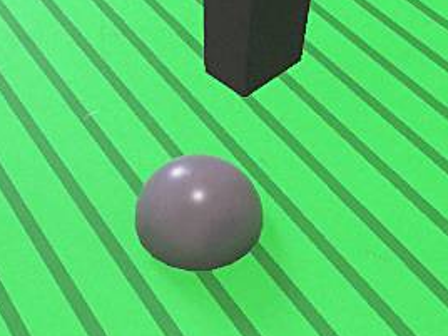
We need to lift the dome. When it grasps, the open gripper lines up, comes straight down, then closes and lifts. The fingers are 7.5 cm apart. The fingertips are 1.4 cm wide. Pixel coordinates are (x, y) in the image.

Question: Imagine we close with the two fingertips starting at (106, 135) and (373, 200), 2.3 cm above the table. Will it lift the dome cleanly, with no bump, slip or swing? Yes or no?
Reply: No
